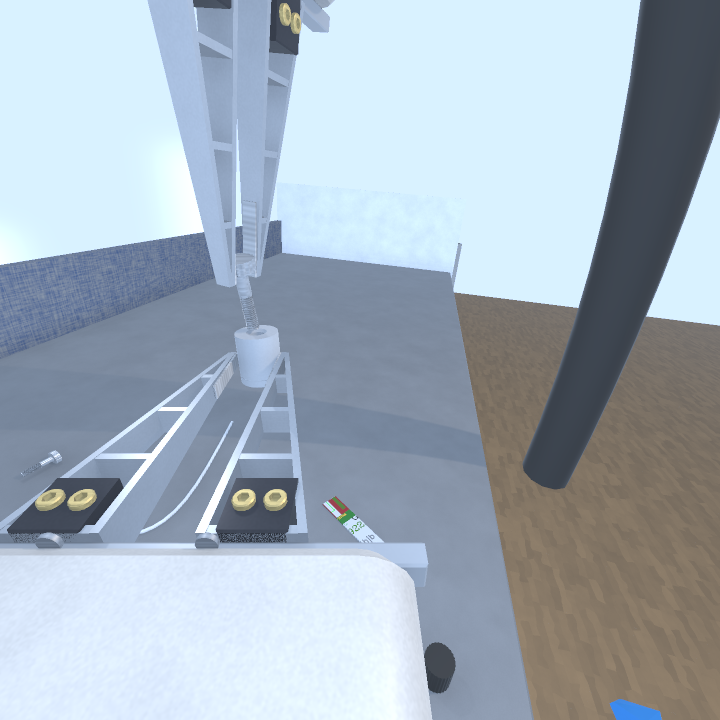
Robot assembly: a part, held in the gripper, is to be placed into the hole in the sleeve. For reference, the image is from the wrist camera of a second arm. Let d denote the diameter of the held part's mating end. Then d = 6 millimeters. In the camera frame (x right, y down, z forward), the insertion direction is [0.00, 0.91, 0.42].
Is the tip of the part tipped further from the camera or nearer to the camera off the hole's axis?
further

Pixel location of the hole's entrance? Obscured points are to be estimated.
(256, 332)

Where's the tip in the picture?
(253, 327)

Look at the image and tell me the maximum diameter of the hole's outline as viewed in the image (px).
15 px

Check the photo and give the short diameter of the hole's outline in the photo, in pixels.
5 px

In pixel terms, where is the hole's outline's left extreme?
(248, 332)

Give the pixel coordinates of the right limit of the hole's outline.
(263, 331)

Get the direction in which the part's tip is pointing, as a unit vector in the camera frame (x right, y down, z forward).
[0.03, 0.80, 0.59]

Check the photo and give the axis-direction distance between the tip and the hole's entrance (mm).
1.4 mm

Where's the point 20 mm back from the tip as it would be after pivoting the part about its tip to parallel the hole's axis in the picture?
(247, 286)

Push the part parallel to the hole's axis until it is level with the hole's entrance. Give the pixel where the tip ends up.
(253, 330)

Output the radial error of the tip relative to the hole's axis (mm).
3.1 mm
